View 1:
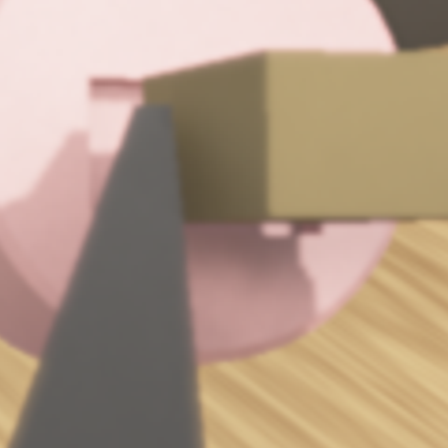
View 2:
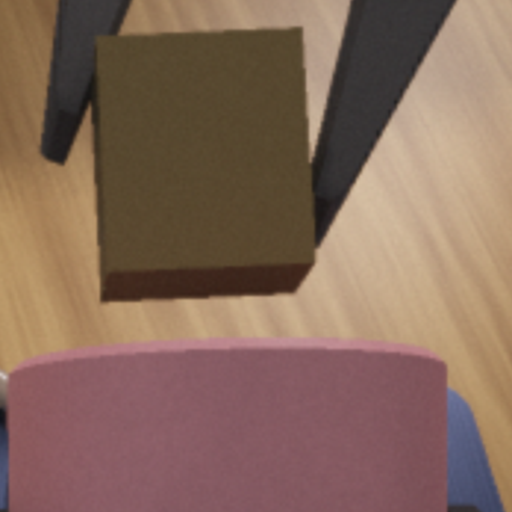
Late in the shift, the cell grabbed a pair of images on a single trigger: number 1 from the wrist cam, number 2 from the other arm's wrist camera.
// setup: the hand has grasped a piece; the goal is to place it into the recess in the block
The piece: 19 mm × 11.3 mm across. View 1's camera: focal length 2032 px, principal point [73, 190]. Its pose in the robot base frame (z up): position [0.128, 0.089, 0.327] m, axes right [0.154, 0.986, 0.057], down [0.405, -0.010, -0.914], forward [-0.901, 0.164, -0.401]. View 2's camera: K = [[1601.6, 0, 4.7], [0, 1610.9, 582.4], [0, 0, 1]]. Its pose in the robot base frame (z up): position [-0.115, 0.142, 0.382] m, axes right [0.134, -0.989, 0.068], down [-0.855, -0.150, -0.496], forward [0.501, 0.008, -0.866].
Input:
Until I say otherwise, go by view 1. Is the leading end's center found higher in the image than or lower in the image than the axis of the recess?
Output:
Lower

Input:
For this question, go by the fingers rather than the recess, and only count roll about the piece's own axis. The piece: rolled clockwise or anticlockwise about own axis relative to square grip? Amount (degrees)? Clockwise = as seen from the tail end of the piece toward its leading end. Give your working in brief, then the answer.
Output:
Across its leading end, its midline runs from [253, 79] to [255, 223]
Square in the fingers, that would run from [252, 79] to [256, 223]
So it's rolled about 1° clockwise
Answer: Clockwise, 1 degree

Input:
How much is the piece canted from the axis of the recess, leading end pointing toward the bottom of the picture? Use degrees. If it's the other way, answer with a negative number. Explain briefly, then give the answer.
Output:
Leading end at [254, 151]
20 mm back along its center line: [380, 135]
If it were straight, that would be at [371, 107]
The difference has a component of 30.3 px toward the bottom of the picture
At about 14.56 px/mm, that's 30.3 / 14.56 = 2.1 mm
Its tail end leans asin(2.1 / 20) = 6° that way, so its leading end points toward the top of the picture
Answer: -6

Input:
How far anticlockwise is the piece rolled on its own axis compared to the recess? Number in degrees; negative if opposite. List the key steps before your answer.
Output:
Across its leading end, its midline runs from [253, 79] to [255, 223]
Matched to the recess, that would run from [254, 79] to [253, 223]
So it's rolled about 1° anticlockwise
Answer: 1

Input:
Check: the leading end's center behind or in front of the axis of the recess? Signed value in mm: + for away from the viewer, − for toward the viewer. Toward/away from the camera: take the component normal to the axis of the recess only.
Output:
0.4

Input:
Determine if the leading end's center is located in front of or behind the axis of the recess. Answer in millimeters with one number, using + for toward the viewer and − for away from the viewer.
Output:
-0.4
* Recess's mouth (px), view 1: [206, 156]
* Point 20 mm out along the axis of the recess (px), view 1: [311, 115]
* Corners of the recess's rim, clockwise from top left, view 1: [87, 75], [317, 85], [323, 235], [91, 231]
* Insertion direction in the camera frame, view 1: [-0.32, 0.13, 0.94]
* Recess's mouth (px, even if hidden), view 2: [213, 367]
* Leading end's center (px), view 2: [204, 283]
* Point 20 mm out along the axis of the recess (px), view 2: [212, 150]
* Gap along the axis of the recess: 7.9 mm
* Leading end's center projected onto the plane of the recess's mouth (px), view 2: [205, 368]
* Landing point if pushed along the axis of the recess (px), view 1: [215, 165]

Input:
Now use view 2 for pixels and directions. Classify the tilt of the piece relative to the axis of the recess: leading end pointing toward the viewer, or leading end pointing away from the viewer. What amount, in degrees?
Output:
Toward, 5 degrees
